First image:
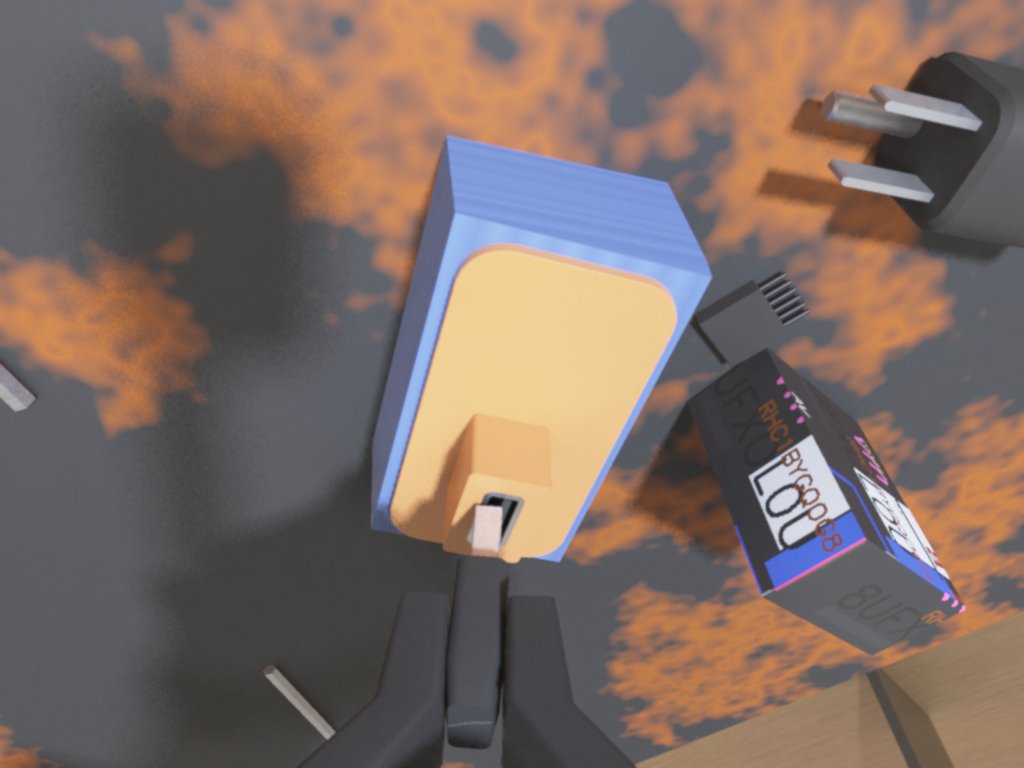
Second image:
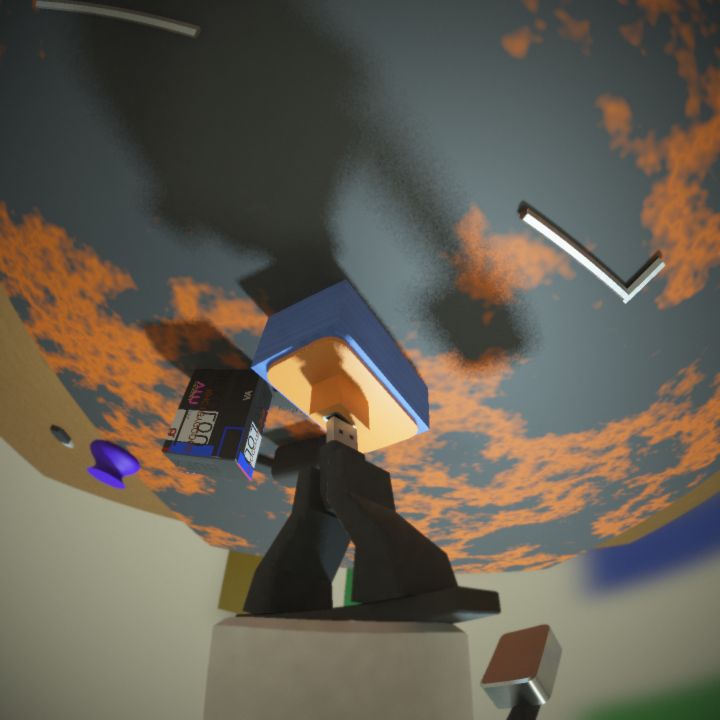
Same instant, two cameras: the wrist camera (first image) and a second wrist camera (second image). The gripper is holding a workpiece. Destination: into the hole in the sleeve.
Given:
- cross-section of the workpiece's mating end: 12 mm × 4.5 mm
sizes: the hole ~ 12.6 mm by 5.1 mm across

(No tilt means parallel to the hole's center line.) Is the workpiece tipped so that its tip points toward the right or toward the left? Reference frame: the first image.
Its tip points toward the right.
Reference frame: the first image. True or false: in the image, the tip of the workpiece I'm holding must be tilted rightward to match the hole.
False
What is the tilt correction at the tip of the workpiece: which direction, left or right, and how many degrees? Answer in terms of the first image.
Left, 3°
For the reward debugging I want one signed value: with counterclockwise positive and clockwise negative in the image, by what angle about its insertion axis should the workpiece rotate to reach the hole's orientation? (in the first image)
-13°
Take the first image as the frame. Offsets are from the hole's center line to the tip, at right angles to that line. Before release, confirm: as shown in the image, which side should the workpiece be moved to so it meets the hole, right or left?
Right
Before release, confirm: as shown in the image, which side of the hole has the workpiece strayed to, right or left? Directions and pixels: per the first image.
Left
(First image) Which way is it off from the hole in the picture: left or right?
Left
